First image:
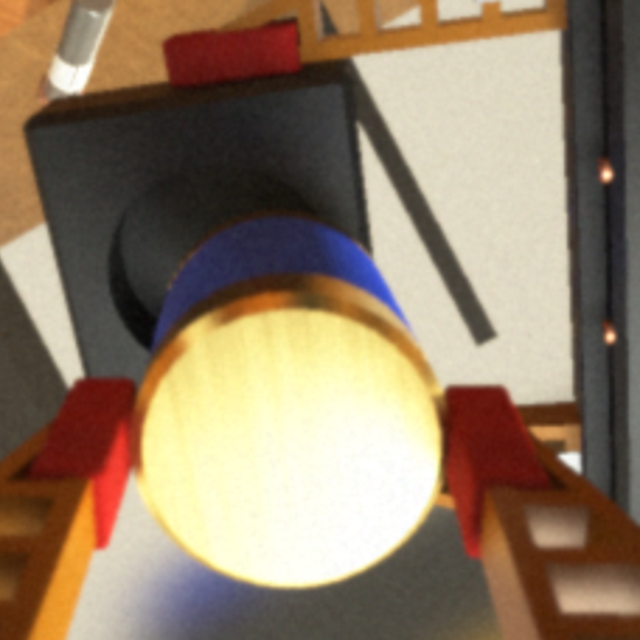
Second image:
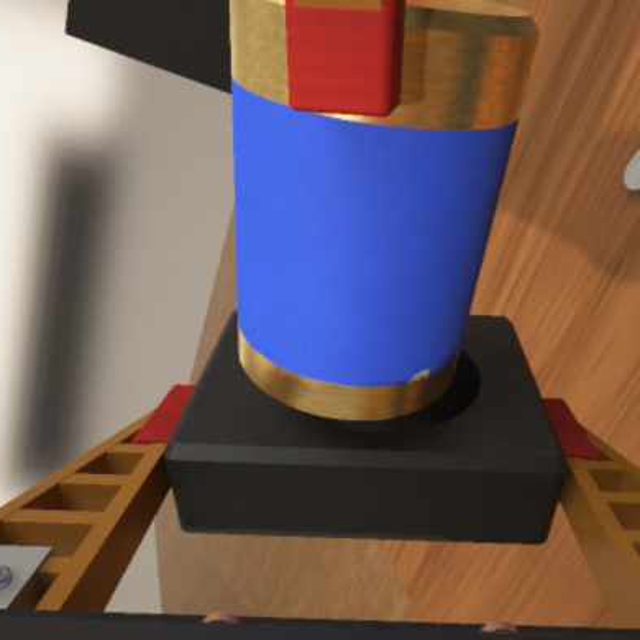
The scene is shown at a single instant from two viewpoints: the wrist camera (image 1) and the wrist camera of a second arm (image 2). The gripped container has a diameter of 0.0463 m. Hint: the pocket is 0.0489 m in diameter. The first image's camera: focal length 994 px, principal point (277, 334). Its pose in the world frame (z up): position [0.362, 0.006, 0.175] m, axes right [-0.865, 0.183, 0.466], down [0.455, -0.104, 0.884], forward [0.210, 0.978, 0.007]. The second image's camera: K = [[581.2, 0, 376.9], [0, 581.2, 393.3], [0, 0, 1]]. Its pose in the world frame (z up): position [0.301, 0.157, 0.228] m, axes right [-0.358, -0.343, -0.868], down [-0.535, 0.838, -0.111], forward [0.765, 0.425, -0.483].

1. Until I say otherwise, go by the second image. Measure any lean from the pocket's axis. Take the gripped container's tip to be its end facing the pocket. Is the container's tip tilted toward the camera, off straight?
No.

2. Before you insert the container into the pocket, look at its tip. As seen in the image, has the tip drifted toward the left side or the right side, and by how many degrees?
The left side, 5 degrees

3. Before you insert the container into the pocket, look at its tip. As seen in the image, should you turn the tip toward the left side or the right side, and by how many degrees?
The right side, 5 degrees

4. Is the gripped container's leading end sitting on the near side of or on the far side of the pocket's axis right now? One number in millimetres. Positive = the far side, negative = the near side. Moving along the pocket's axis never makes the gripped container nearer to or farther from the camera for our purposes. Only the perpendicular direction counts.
-11
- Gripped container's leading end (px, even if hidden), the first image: (277, 319)
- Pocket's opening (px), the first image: (221, 276)
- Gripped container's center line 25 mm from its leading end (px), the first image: (281, 358)
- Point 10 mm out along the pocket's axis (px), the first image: (218, 293)
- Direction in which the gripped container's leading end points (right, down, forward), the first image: [-0.03, -0.30, 0.95]
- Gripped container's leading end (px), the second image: (347, 357)
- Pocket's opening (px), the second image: (380, 370)
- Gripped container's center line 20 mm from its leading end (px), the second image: (357, 274)
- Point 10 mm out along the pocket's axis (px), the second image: (382, 334)
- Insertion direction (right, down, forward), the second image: [-0.04, 0.83, 0.56]
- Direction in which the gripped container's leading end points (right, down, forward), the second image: [-0.12, 0.78, 0.61]
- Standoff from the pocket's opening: 10 mm
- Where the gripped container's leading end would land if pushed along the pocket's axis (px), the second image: (347, 395)
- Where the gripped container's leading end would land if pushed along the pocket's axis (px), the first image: (278, 301)

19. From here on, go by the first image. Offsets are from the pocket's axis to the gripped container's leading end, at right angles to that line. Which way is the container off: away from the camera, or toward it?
away

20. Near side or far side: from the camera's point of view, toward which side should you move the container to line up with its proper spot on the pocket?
Near side
